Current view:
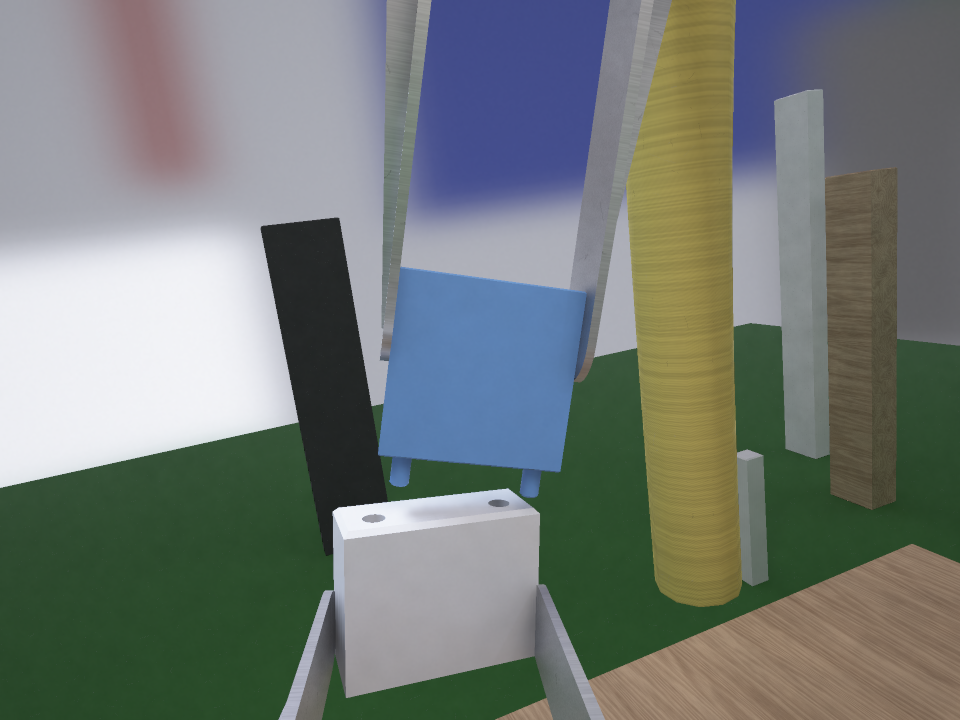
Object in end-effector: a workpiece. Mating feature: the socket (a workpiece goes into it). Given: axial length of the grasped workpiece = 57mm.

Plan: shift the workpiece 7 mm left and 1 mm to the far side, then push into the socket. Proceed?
No. Tilt the workpiece's rear end 7° left, pivoting on its leading end. Turn it 14° counterclockwise, as seen from its rear end. Then make that move, and slide it straight in.
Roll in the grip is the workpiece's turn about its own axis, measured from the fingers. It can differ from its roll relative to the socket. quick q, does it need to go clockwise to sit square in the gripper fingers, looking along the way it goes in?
no
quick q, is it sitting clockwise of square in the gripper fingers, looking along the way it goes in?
yes
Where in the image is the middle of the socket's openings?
[438, 510]
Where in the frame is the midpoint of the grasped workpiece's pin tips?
[464, 490]
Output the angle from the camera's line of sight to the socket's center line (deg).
70
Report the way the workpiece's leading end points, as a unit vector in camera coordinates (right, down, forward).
[-0.13, 0.99, 0.10]
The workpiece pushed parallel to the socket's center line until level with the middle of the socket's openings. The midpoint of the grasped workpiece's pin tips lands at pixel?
[464, 511]
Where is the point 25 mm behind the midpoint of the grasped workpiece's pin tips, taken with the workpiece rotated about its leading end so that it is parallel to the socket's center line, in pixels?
[465, 399]
